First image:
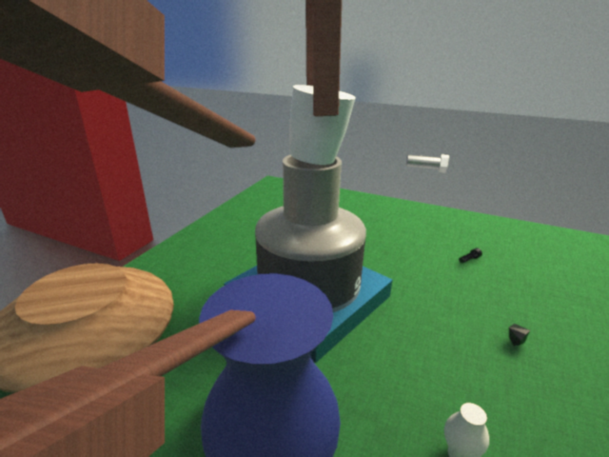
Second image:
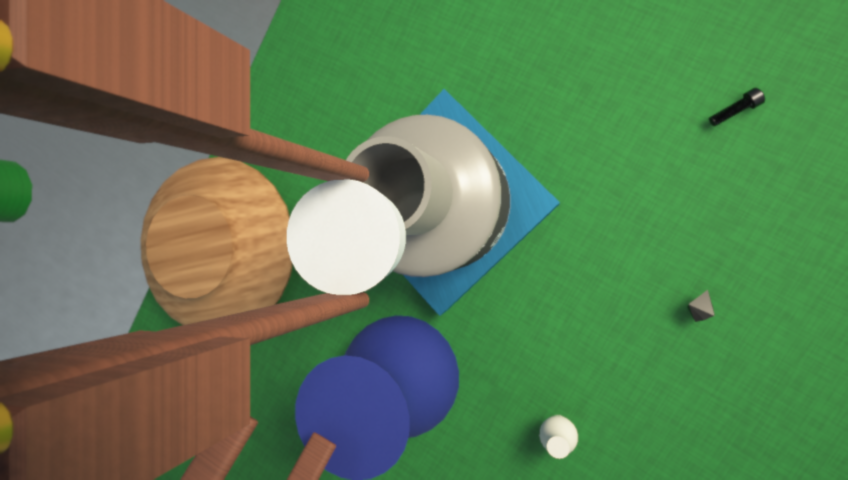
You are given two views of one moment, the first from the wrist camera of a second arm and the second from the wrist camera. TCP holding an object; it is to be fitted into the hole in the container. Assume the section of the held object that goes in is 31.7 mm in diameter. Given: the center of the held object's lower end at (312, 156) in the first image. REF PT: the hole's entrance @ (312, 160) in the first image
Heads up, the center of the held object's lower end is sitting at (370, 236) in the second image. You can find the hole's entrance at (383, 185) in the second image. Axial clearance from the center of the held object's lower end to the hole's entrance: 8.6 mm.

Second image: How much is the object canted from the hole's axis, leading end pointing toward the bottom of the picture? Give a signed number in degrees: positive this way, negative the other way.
1
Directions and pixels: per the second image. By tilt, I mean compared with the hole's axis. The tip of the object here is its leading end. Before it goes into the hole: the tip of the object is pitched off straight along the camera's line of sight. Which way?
Away from the lens
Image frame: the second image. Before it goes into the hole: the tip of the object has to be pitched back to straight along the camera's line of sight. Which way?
Toward the lens
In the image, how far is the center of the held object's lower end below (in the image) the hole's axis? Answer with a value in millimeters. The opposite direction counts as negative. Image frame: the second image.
19.4
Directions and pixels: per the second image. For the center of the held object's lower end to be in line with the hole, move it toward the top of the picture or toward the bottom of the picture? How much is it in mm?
19.4 mm up
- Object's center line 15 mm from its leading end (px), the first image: (316, 130)
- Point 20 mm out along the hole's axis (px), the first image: (312, 128)
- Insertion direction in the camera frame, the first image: [-0.01, 0.88, 0.47]
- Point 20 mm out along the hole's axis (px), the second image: (363, 179)
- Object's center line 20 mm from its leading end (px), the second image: (356, 236)
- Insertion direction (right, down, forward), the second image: [0.27, 0.00, 0.96]
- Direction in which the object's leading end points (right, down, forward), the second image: [0.11, 0.00, 0.99]
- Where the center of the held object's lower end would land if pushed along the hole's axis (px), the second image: (378, 236)
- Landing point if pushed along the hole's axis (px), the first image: (311, 170)
